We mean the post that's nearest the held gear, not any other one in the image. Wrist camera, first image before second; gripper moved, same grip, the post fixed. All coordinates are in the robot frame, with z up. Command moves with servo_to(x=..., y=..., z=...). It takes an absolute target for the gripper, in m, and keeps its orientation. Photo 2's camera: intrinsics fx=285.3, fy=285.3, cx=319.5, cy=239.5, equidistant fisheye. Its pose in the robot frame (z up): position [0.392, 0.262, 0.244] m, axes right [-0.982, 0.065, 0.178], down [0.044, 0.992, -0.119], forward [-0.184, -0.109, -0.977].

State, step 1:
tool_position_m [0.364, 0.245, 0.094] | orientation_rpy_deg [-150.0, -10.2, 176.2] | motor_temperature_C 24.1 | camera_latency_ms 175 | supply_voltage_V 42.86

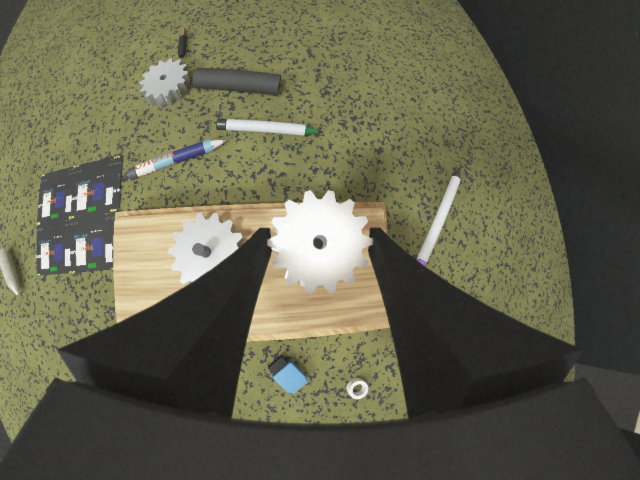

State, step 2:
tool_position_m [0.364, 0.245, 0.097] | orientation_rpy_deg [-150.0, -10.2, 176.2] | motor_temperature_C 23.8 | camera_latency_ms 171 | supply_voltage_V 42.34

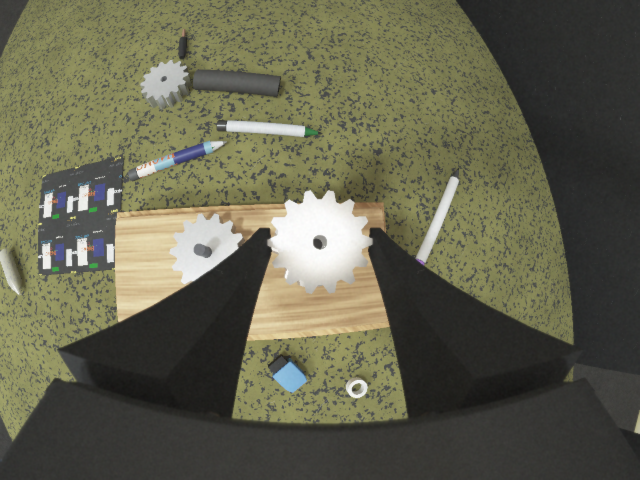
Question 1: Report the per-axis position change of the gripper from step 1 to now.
[0.000, 0.000, 0.003]
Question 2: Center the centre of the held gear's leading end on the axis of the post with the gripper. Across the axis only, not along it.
servo_to(x=0.364, y=0.246, z=0.097)
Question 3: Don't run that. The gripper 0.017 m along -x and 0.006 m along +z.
servo_to(x=0.347, y=0.245, z=0.103)
